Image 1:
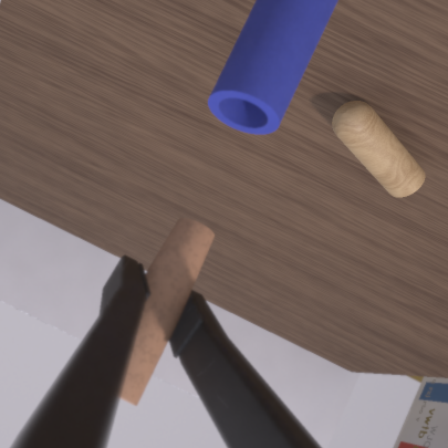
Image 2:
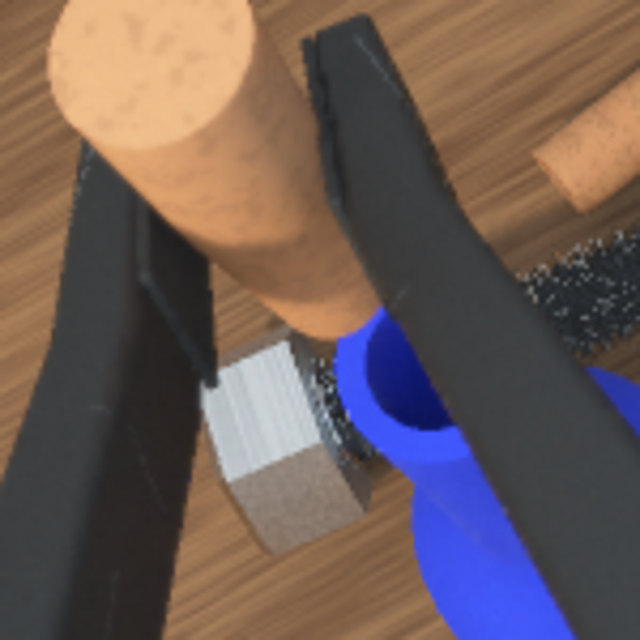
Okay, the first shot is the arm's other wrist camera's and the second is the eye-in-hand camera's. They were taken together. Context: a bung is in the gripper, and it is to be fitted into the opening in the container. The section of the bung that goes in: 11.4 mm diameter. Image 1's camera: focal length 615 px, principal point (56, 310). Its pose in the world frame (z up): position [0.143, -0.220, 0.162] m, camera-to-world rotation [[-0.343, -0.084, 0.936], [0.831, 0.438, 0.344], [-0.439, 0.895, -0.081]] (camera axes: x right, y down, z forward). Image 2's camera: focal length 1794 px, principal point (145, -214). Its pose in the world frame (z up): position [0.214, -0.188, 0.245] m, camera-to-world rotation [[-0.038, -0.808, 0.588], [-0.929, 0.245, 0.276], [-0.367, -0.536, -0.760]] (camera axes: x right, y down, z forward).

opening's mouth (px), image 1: (242, 113)
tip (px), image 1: (196, 228)
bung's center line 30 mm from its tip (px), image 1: (134, 347)
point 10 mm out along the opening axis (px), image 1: (224, 151)
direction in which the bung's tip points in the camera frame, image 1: [0.47, -0.88, 0.11]
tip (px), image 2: (329, 278)
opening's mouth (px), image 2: (430, 361)
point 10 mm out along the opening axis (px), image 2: (400, 325)
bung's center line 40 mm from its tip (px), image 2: (154, 53)
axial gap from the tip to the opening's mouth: 29.7 mm
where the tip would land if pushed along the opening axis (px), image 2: (429, 392)
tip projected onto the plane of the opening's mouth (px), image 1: (251, 111)
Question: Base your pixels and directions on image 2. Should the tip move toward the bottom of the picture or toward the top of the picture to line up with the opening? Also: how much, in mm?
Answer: up, 2.6 mm
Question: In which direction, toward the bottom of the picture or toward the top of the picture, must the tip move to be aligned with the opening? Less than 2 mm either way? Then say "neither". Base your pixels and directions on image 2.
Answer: up
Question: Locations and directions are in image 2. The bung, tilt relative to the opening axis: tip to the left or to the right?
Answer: left
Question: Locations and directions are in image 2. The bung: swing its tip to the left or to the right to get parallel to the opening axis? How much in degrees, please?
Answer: right, 3°
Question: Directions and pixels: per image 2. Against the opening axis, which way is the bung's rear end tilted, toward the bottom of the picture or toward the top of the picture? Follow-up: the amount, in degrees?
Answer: down, 1°
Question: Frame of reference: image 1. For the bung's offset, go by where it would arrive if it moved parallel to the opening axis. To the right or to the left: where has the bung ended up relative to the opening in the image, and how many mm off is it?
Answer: To the right, 1.6 mm
